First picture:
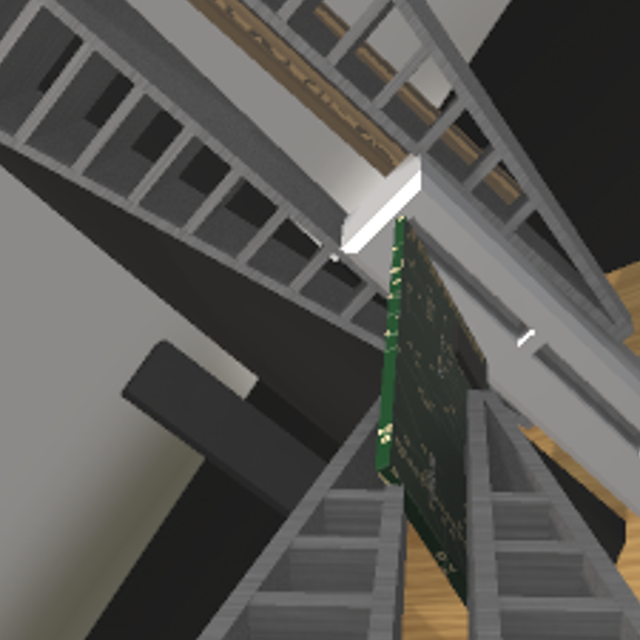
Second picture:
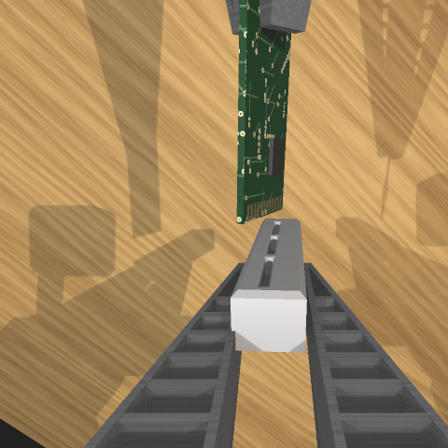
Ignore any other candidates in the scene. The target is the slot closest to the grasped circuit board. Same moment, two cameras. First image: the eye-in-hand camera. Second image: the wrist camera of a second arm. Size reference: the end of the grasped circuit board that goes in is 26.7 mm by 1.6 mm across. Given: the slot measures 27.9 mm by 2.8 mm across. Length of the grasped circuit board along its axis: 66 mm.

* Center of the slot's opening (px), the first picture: [467, 282]
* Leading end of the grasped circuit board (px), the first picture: [442, 291]
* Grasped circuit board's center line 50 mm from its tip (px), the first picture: [444, 475]
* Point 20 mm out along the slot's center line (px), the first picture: [474, 334]
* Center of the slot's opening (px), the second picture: [266, 269]
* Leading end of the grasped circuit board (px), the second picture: [262, 215]
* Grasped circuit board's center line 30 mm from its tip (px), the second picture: [266, 84]
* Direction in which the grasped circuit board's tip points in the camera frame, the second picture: [-0.04, 0.94, 0.33]
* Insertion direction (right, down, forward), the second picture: [-0.01, 0.94, 0.33]
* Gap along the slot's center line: 17 mm
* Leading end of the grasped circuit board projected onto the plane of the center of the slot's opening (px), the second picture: [262, 277]
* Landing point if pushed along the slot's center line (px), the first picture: [439, 250]
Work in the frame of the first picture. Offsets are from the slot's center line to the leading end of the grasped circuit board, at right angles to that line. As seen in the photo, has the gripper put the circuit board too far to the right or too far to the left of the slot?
It has put it too far to the left.
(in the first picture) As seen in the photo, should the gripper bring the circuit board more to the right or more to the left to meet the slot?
It should bring it more to the right.
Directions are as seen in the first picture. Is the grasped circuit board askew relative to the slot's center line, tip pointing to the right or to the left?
Right
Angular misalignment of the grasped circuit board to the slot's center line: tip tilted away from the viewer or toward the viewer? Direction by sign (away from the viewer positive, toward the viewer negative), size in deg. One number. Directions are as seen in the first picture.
-1
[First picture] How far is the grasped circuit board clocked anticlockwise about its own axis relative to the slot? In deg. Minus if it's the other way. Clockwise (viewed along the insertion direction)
-18
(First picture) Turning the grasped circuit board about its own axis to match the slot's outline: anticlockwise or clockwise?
Anticlockwise
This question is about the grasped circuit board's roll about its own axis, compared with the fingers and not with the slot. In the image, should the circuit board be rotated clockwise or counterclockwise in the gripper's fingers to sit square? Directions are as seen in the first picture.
clockwise
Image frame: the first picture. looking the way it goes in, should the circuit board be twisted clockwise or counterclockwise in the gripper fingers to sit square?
clockwise
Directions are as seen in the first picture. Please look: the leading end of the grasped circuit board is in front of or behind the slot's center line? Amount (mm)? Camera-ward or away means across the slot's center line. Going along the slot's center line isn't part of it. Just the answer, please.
In front, 6 mm
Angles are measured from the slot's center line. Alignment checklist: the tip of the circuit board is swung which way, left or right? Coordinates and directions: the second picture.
left
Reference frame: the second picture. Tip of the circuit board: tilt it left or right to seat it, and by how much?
Right by 2°
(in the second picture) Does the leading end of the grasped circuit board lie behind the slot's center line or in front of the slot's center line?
In front
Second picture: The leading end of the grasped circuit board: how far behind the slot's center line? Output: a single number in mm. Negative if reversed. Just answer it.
-7
